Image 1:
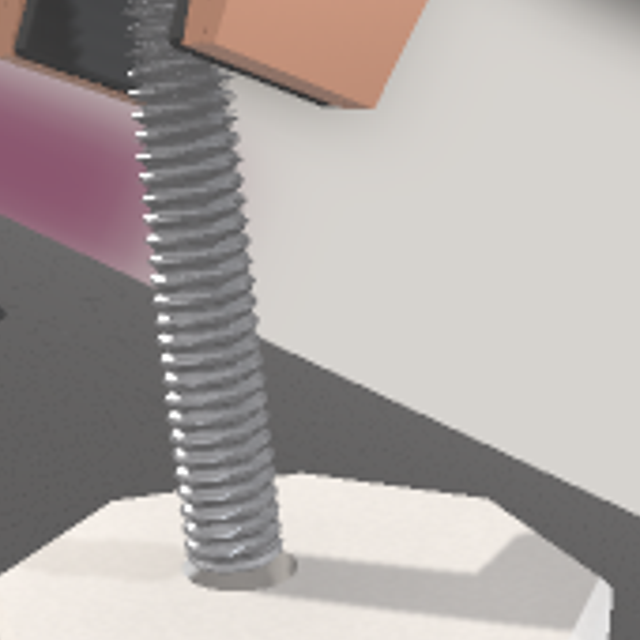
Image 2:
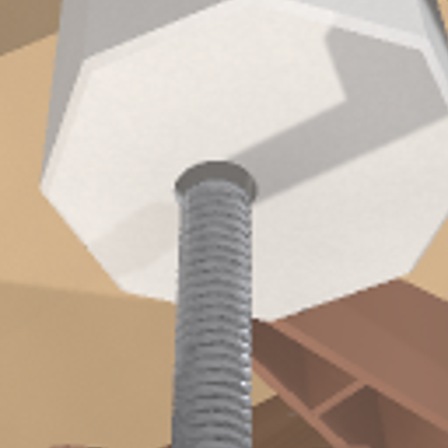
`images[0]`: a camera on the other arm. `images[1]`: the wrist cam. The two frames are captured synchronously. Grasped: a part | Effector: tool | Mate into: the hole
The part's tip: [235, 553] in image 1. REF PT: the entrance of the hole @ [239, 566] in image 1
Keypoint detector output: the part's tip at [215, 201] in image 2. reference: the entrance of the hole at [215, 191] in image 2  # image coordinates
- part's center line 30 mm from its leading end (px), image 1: [191, 181]
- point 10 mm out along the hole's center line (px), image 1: [235, 449]
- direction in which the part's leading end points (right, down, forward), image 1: [0.09, 0.96, 0.27]
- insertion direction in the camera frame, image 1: [0.01, 0.97, 0.26]
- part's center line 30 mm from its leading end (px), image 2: [211, 432]
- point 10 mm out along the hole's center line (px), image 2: [218, 256]
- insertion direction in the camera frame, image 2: [-0.04, -0.63, 0.78]
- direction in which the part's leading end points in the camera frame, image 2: [0.00, -0.68, 0.74]
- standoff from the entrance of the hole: 1.3 mm
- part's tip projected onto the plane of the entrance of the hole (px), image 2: [215, 194]
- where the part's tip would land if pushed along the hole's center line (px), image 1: [235, 567]
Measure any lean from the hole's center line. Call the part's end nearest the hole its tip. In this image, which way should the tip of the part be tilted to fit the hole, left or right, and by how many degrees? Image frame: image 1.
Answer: Left, 4 degrees
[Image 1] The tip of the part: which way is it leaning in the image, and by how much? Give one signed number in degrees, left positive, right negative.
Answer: -4°
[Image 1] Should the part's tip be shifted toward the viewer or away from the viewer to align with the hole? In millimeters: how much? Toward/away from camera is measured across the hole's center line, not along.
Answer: away, 0.3 mm
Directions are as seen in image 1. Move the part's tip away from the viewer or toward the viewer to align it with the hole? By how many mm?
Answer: away, 0.3 mm
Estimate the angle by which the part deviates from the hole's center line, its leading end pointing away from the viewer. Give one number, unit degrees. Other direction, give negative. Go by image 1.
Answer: 0
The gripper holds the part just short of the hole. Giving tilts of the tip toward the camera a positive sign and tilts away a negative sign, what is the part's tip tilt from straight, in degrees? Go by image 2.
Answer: +4°
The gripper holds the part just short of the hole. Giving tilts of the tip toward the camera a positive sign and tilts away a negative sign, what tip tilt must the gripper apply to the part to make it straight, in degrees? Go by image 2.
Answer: -4°
